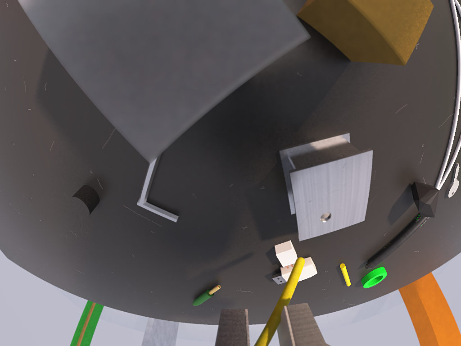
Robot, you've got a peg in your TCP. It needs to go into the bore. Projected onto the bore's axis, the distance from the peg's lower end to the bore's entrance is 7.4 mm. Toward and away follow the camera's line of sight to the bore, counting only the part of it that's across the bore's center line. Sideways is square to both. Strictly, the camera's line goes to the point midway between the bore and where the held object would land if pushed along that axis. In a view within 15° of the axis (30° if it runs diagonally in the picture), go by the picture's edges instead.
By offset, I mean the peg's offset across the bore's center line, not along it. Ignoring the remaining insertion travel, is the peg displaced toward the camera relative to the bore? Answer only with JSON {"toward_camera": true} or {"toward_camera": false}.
{"toward_camera": false}
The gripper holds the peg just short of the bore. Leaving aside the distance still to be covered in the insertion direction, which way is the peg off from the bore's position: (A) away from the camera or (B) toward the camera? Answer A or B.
A
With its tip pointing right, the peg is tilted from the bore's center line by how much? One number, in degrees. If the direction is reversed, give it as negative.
25
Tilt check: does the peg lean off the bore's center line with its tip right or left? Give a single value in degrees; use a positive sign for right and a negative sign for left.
25
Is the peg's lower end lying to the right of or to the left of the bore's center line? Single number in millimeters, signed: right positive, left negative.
-17.8
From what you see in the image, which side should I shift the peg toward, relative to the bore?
The right
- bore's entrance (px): (326, 217)
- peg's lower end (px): (301, 258)
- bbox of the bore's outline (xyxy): [320, 212, 331, 221]
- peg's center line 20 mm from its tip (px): (288, 291)
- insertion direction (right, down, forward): [0.03, -0.50, 0.87]
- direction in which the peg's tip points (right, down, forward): [0.51, -0.44, 0.74]
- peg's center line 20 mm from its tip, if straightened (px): (310, 293)
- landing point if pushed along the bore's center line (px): (298, 247)
